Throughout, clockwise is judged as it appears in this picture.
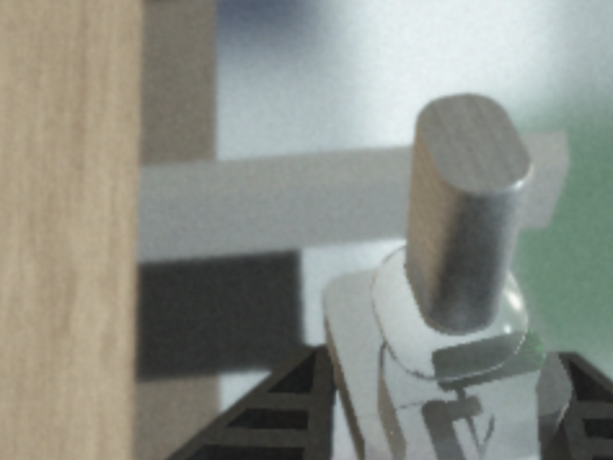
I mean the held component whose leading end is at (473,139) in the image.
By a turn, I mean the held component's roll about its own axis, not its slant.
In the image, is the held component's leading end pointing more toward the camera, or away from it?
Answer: Toward
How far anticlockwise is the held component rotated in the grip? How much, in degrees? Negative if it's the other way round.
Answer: 17
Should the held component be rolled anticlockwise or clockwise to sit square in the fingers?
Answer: Clockwise
